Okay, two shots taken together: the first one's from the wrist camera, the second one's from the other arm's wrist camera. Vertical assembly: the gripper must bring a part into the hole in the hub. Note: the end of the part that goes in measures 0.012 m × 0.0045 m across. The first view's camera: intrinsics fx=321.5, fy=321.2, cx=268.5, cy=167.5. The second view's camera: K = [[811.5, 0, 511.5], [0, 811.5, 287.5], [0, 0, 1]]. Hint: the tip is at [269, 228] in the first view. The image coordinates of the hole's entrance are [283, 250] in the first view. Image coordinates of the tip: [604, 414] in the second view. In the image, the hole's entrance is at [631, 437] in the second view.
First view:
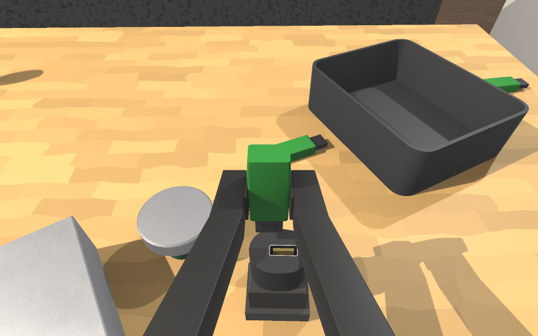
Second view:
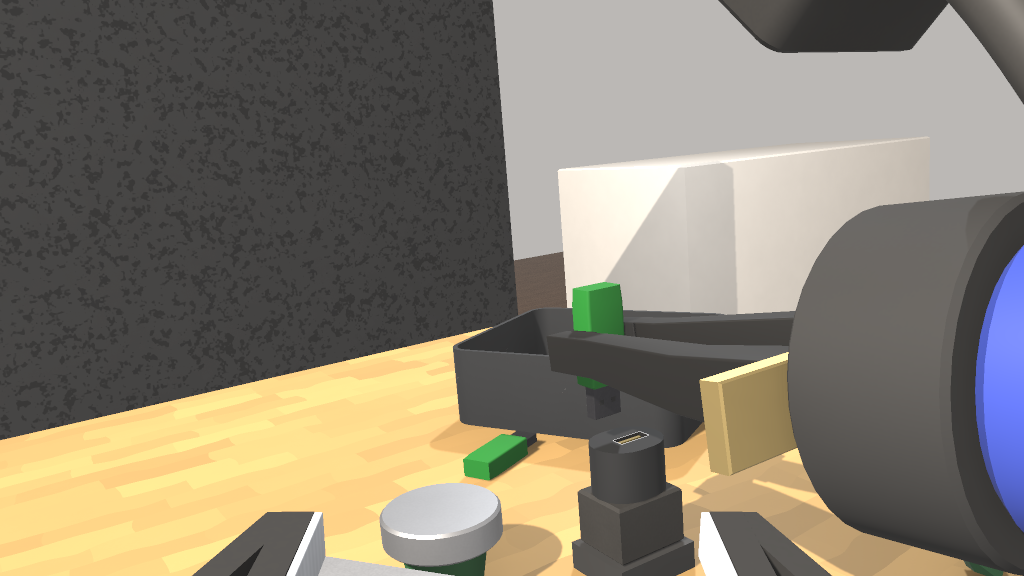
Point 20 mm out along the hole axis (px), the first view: [284, 225]
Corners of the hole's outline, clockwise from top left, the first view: [270, 245], [296, 245], [297, 255], [269, 255]
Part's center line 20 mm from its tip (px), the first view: [269, 200]
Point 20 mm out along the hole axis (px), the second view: [627, 383]
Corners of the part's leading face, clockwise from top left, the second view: [587, 417], [613, 409], [621, 412], [595, 420]
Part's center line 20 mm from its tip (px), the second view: [600, 360]
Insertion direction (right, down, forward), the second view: [0.08, 0.98, 0.18]
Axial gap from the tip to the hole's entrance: 8.8 mm
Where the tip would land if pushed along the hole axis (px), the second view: [605, 438]
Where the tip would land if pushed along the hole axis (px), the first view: [269, 239]
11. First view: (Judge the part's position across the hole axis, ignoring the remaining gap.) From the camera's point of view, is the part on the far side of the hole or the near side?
The far side
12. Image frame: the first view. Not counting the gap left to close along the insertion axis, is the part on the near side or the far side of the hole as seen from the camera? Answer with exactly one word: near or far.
far
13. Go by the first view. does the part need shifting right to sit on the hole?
yes
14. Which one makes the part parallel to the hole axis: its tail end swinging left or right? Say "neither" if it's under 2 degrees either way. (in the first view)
neither
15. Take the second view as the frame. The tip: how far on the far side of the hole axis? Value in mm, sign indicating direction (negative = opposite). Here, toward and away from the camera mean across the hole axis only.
+0.4
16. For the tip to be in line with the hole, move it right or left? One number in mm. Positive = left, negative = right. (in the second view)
-8.9
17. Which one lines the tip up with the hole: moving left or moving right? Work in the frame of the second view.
Right
